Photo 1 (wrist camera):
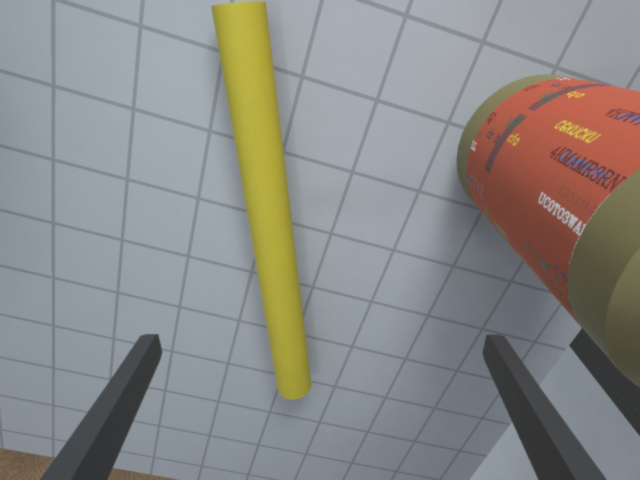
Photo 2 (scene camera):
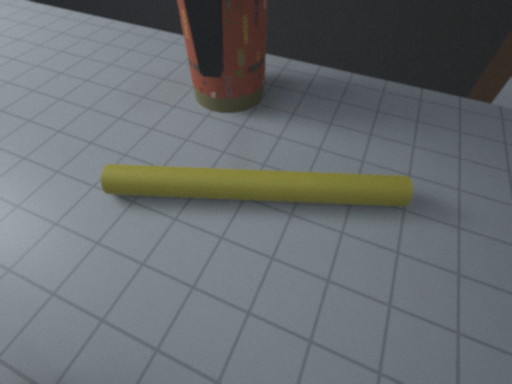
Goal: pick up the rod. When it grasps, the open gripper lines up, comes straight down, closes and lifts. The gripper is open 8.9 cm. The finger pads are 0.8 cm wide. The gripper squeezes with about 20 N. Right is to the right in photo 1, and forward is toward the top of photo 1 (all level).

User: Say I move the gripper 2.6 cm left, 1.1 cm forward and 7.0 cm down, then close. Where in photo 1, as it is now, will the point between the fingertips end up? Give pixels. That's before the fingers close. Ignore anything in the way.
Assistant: (259, 207)

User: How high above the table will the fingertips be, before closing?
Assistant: 3.1 cm

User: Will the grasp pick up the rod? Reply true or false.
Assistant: false

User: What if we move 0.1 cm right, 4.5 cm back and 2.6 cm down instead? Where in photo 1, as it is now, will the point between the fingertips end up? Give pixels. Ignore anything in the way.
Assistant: (323, 389)

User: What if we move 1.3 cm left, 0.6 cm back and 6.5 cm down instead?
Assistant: (291, 250)

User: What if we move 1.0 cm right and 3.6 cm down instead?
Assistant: (350, 274)

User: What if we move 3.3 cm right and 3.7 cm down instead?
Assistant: (415, 272)

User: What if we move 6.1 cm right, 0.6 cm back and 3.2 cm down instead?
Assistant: (497, 295)

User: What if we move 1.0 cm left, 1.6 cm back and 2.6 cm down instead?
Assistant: (294, 327)

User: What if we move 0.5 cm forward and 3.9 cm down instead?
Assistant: (321, 256)
